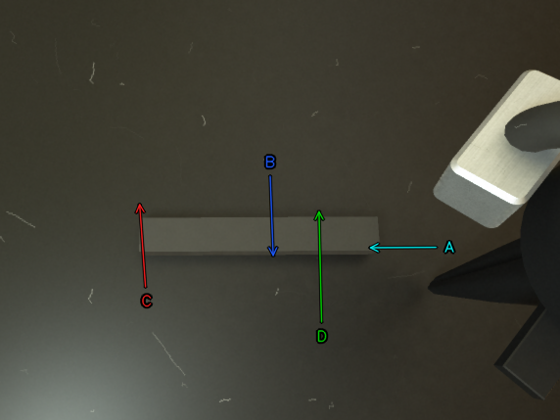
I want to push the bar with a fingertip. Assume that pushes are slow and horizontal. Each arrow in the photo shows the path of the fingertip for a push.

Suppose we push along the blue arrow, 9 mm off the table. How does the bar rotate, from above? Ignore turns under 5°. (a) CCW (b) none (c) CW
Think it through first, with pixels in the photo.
The push goes from [270, 175] to [273, 255].
In the photo, it goes mostly down.
The center of mass is at [257, 236].
The push's line passes right of the center of mass.
Pushing down, right of the center of mass, turns it clockwise.
Answer: c
